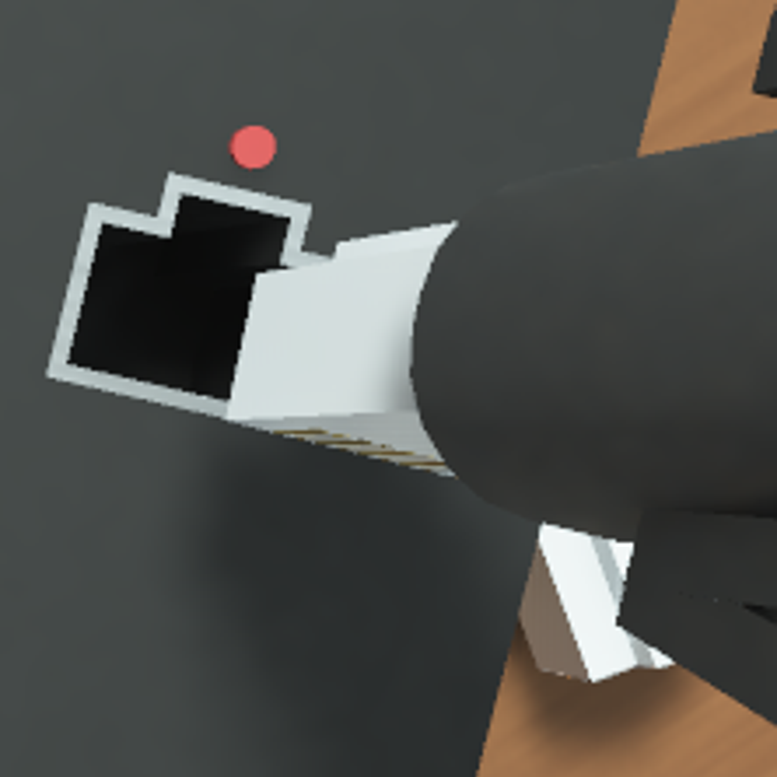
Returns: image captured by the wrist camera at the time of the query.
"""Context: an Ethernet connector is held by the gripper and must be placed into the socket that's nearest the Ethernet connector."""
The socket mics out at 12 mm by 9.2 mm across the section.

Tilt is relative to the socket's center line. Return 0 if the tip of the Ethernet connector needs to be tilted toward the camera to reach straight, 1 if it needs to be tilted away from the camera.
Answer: 1
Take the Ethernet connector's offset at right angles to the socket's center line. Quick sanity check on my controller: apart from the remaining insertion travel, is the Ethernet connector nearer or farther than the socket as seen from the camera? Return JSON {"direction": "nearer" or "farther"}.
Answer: {"direction": "farther"}
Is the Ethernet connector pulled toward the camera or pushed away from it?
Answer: pushed
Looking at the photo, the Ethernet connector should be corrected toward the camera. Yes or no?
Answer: Yes
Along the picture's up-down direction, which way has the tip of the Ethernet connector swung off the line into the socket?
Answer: Downward
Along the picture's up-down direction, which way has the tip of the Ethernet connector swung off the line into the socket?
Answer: Downward
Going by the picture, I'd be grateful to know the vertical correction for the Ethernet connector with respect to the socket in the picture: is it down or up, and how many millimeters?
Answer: Up, 2.7 mm
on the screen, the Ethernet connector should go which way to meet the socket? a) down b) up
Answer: b
